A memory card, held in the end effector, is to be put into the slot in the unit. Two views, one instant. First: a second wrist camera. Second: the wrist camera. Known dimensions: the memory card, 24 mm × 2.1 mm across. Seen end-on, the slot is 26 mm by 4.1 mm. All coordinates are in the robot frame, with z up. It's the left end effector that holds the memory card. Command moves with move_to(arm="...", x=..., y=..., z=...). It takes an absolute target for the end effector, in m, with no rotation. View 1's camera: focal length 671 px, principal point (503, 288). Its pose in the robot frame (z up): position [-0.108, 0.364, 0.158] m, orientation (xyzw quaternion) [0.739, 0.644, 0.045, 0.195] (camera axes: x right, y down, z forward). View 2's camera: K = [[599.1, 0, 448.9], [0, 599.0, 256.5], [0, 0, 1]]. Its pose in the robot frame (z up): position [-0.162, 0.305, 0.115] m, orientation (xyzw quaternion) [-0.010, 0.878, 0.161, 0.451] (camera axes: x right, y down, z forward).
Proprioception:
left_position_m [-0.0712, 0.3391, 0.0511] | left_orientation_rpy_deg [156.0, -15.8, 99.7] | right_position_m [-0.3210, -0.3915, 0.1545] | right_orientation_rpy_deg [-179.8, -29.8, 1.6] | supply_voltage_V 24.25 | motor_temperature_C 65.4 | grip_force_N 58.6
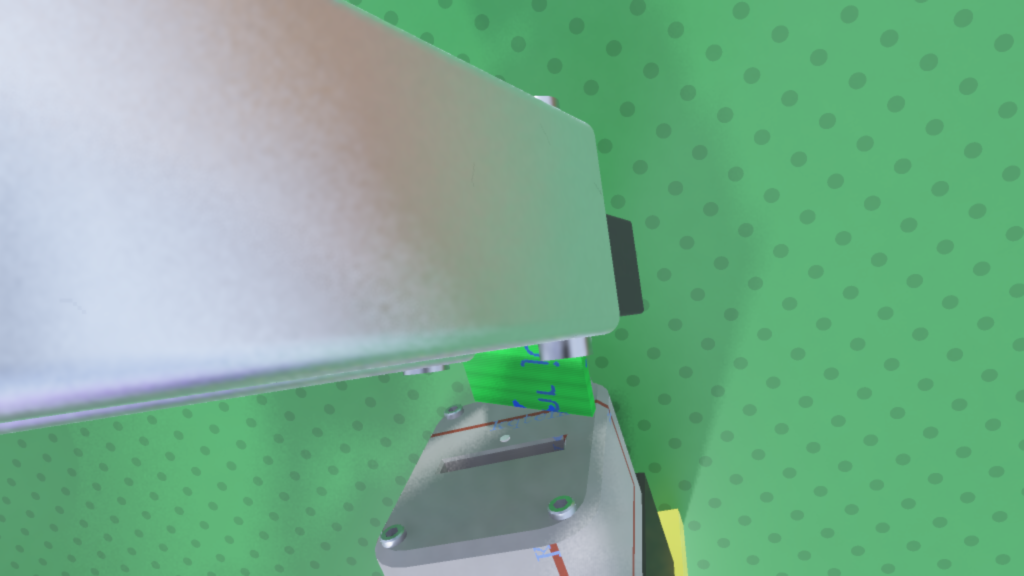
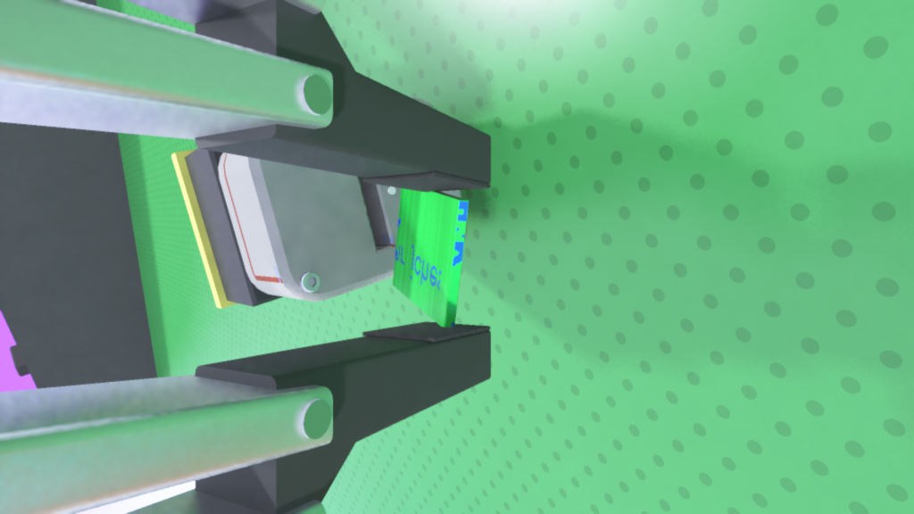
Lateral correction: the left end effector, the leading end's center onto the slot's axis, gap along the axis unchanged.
move_to(arm="left", x=-0.0695, y=0.3294, z=0.0514)
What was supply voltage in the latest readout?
24.25 V
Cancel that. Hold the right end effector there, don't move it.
move_to(arm="right", x=-0.3210, y=-0.3915, z=0.1545)
